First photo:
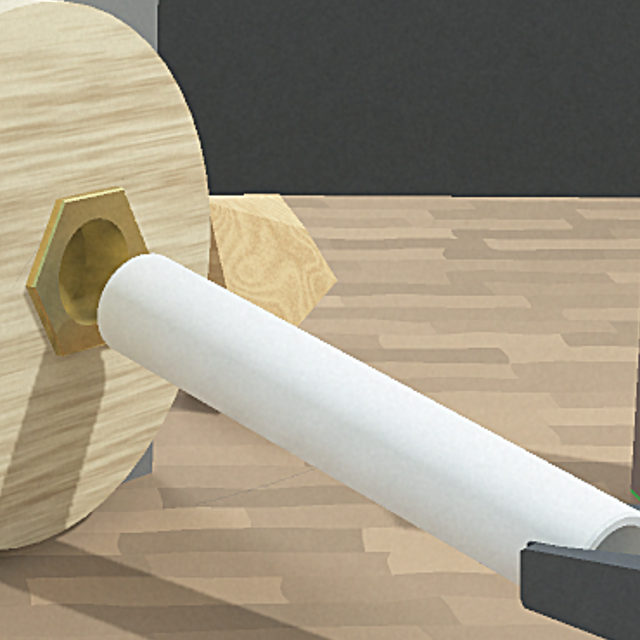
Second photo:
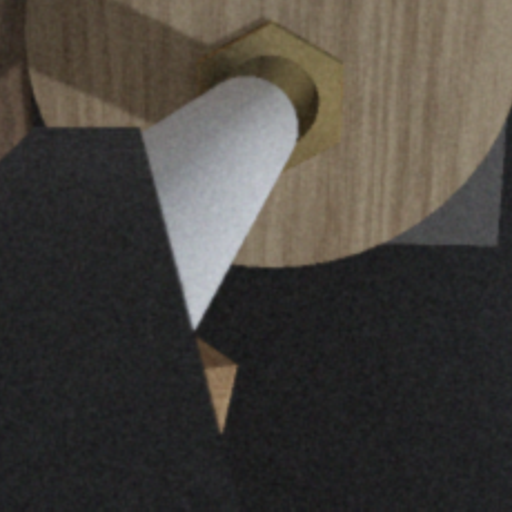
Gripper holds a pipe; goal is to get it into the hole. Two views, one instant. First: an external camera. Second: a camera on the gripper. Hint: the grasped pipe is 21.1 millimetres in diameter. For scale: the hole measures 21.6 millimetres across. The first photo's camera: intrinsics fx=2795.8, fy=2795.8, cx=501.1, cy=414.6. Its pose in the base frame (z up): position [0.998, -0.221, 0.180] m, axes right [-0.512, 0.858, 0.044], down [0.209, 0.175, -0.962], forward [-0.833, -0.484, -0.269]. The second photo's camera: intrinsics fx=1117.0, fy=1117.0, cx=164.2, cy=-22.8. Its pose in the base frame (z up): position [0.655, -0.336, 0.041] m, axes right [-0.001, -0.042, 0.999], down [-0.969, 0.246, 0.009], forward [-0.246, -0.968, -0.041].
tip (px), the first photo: x=140, y=303
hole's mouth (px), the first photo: x=94, y=271
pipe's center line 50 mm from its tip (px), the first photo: x=303, y=394
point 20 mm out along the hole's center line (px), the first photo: x=173, y=287
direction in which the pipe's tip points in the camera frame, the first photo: [-0.69, -0.37, 0.62]
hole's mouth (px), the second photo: x=269, y=102
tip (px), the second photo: x=246, y=126
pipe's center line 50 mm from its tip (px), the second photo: x=210, y=165
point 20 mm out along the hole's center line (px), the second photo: x=274, y=136
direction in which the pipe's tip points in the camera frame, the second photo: [0.19, 0.00, 0.98]
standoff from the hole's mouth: 10.5 mm
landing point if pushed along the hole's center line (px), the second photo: x=245, y=109
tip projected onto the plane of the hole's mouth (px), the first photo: x=99, y=295
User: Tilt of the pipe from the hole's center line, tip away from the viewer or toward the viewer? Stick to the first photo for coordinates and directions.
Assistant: away
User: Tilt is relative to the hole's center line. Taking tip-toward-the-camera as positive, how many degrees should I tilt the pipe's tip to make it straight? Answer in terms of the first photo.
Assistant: 9.9 degrees
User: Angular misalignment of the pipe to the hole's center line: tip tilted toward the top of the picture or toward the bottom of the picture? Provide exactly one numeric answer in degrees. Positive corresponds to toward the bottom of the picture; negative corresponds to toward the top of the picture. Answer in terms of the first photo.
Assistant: -12.2
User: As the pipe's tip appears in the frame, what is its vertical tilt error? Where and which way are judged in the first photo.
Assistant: Tip tilted up
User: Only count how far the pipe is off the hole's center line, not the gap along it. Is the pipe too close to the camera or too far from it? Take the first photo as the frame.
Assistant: Too far
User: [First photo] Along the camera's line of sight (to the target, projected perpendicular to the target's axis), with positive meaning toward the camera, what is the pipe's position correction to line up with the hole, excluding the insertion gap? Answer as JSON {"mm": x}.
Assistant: {"mm": 3.1}
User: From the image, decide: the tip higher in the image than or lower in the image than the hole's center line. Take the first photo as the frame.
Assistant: lower
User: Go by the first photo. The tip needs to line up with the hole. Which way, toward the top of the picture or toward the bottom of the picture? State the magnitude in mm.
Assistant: up, 4.5 mm
